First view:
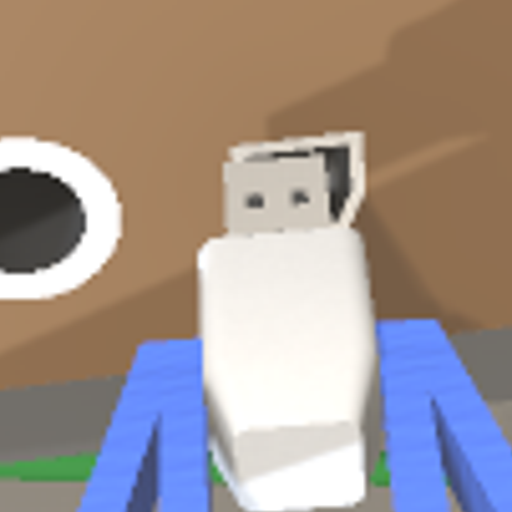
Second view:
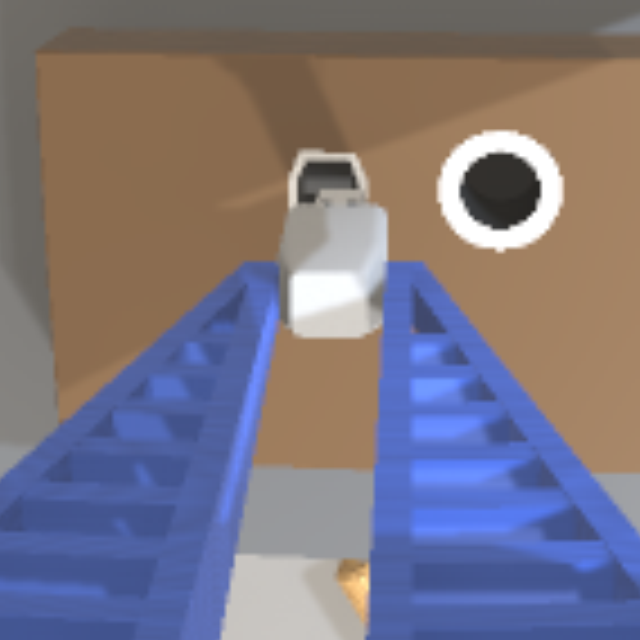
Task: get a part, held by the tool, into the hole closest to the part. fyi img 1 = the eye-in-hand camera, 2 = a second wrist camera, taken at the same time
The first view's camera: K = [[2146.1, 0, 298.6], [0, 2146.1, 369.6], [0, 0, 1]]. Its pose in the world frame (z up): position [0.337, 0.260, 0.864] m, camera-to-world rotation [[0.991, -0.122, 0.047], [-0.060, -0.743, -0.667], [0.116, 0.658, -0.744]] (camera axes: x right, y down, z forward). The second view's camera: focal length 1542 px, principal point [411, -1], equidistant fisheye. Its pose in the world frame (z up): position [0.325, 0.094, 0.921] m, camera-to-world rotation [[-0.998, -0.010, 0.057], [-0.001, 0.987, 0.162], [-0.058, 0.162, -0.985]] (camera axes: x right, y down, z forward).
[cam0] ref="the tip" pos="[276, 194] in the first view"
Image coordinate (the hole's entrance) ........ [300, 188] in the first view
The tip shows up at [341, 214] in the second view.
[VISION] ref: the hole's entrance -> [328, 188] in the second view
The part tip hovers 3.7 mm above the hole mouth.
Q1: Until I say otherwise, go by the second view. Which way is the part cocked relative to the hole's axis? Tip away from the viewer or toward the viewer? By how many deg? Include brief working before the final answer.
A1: If it were straight, the part would be seen about 18° from end-on
It's seen about 19° from end-on
Its tail end leans 19 - 18 = 1° away from the viewer, so its tip points toward the viewer
=> 1° toward

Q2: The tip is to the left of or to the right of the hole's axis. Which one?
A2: Right

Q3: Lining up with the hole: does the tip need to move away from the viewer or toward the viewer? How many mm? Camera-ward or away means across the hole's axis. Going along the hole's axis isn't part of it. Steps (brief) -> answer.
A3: The second view: tip at [341, 214], hole at [328, 188]
The first view: tip at [276, 194], hole at [300, 188]
Let g be the gap along the axis, d the offset away from the second view's camera, and s the offset to the right in the second view
s ≈ 2.9 mm
In the second view it looks 2.6 mm out along the axis: 0.3 g + 0.95 d - 0.02 s = 2.6
In the first view it looks 0.1 mm out along the axis: 0.6 g - 0.72 d - 0.34 s = 0.1
Solving: g = 3.7 mm, d = 1.6 mm
=> 1.6 mm toward

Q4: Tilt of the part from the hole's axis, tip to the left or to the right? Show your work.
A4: Tip at [341, 214]
30 mm back along its center line: [330, 297]
If it were straight, that would be at [315, 292]
The difference has a component of 16.2 px to the right
At about 8.74 px/mm, that's 16.2 / 8.74 = 1.9 mm
Its tail end leans asin(1.9 / 30) = 4° that way, so its tip points to the left
=> Left
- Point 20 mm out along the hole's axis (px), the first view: [331, 345]
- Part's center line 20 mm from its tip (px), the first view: [290, 353]
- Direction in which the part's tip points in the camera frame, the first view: [-0.06, -0.65, 0.76]
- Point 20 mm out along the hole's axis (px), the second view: [310, 233]
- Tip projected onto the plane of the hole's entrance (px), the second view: [344, 206]
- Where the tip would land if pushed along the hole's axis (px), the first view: [271, 166]

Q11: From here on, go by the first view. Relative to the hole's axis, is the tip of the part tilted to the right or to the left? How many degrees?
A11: 3° right

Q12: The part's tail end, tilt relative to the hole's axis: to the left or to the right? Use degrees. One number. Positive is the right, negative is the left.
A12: -3
